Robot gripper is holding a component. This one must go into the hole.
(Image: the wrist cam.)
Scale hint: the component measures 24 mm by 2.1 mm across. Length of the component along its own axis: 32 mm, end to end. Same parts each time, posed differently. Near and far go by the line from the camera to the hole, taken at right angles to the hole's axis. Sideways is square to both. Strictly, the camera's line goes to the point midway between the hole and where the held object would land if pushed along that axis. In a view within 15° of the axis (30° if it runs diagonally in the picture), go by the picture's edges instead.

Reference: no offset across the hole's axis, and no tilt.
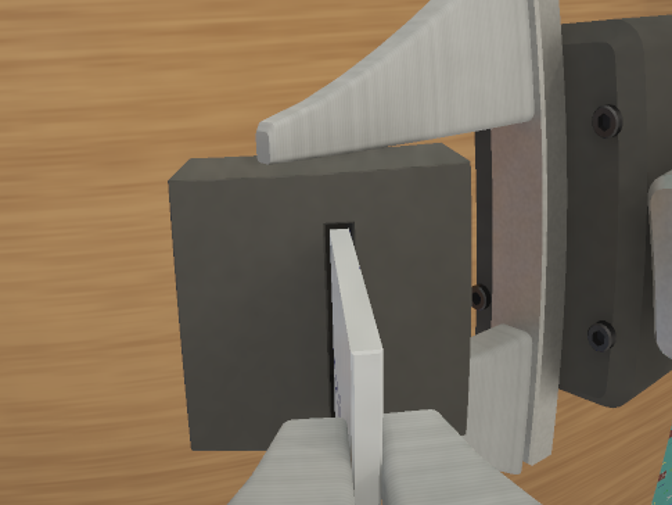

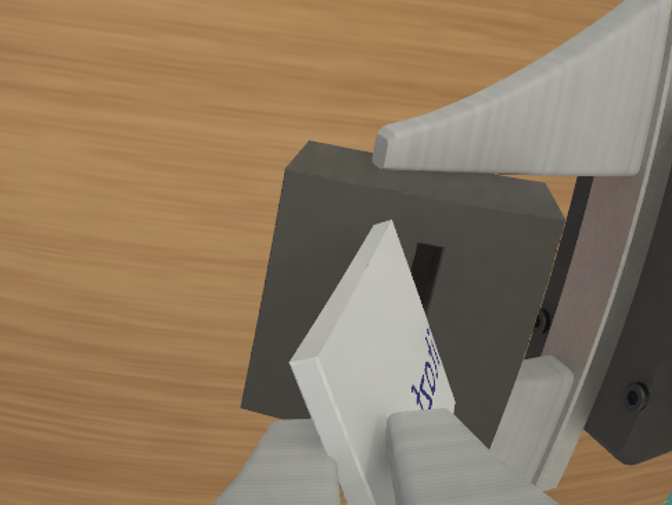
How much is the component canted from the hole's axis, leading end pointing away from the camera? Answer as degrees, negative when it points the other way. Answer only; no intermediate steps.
+1
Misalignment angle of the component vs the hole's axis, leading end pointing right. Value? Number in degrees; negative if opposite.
+5
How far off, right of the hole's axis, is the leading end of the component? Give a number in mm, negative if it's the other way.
+1.0
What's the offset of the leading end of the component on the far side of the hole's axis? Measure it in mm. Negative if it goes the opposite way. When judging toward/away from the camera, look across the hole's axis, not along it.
-5.5
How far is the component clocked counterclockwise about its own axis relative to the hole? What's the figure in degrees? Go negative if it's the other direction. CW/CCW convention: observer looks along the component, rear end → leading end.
+31
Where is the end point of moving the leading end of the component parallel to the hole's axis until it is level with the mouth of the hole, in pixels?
(418,298)

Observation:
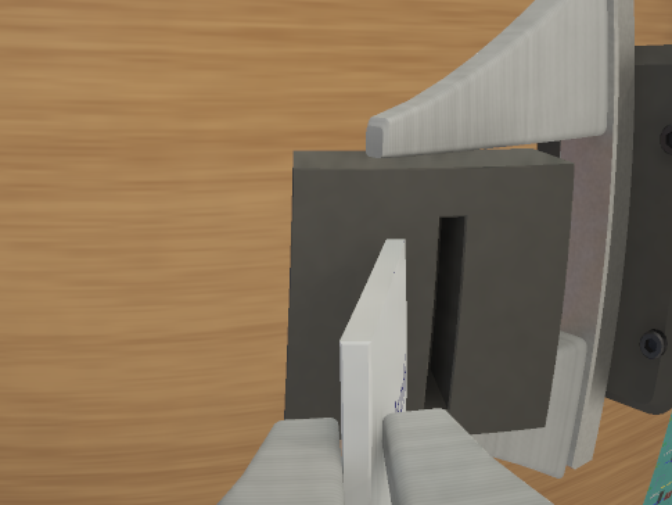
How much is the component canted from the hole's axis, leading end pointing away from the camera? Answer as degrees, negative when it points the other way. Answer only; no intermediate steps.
+7
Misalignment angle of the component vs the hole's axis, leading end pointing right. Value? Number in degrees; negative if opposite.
+11
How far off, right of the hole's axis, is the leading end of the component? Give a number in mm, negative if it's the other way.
-6.0
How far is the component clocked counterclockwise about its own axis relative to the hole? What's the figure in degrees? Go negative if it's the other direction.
+4
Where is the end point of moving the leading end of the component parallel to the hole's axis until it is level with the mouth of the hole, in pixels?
(393,330)

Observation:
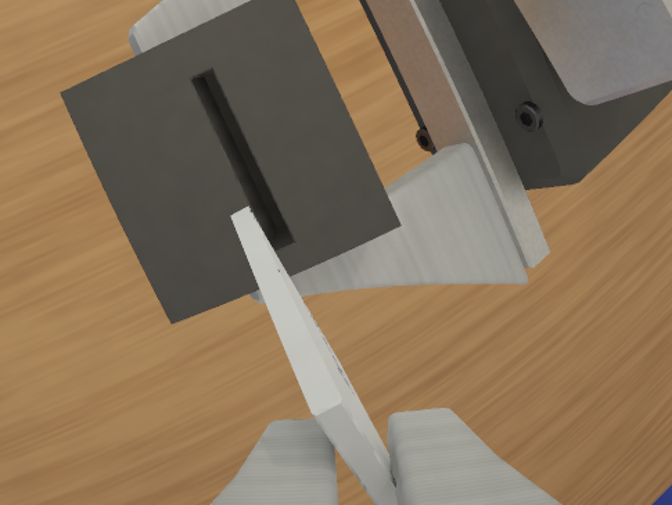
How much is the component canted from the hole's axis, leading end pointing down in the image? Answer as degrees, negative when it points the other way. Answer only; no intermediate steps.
-11
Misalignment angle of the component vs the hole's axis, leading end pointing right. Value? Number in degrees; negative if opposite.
-15
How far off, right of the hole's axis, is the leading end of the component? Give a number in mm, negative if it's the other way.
+6.2
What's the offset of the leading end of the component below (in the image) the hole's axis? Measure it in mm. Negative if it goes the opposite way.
+12.7
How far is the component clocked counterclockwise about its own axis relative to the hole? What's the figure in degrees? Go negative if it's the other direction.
+2
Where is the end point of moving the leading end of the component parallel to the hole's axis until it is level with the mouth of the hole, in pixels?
(290,258)

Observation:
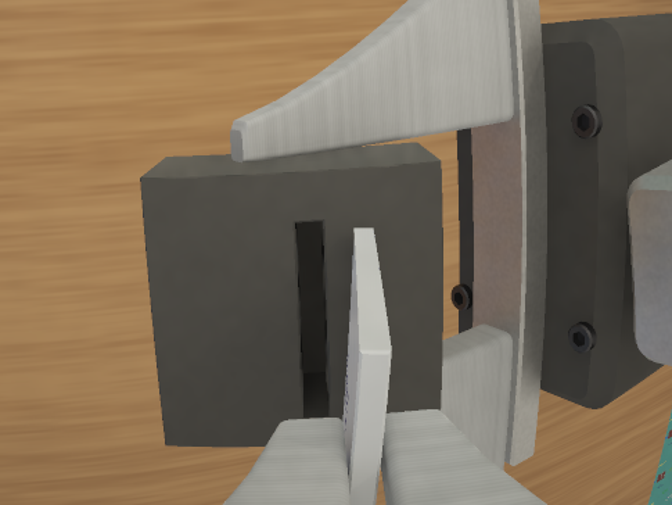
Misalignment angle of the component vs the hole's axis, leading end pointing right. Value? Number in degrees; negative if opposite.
+4
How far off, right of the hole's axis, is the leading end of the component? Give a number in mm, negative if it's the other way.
+5.0
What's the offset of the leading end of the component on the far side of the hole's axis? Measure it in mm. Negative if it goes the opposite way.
+0.8
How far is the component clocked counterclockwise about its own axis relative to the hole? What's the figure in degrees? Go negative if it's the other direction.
-4
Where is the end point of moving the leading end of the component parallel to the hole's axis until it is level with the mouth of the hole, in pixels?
(357,326)

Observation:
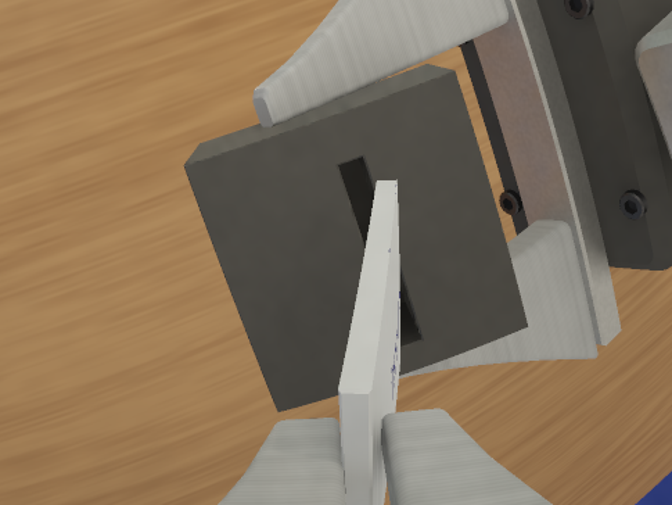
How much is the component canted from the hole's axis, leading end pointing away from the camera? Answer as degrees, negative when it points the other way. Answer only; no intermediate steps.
-7
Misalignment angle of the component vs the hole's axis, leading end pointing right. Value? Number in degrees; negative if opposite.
+15
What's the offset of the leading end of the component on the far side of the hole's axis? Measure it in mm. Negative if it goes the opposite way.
+0.2
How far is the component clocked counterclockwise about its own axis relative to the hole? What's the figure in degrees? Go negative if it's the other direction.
-15
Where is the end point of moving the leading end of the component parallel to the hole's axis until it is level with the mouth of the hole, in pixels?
(382,258)

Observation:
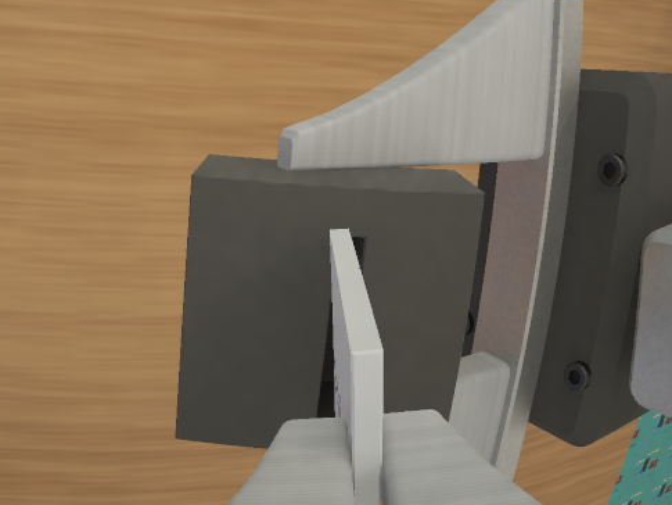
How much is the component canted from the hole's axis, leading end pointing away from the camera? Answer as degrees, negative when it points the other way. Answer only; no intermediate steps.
0
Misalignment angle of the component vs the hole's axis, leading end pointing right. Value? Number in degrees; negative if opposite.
0
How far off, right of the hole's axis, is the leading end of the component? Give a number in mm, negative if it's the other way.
+0.4
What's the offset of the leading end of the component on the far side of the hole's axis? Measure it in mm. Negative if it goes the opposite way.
-2.0
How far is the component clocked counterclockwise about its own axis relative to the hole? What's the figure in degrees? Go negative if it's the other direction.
+8
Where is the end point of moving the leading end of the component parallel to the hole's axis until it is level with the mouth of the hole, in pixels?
(341,322)

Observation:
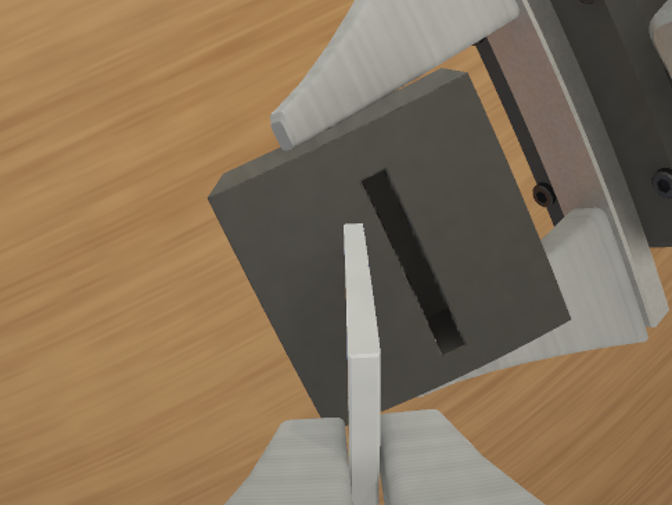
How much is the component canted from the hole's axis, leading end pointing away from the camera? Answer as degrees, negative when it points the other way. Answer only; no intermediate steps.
0
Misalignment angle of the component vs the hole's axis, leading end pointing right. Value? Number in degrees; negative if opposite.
+2
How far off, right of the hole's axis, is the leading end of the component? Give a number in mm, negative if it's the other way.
-8.4
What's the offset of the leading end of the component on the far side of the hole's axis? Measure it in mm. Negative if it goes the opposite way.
+2.6
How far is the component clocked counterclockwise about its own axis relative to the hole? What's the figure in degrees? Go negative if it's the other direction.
-22
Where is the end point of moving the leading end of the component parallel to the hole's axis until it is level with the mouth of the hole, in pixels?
(353,309)
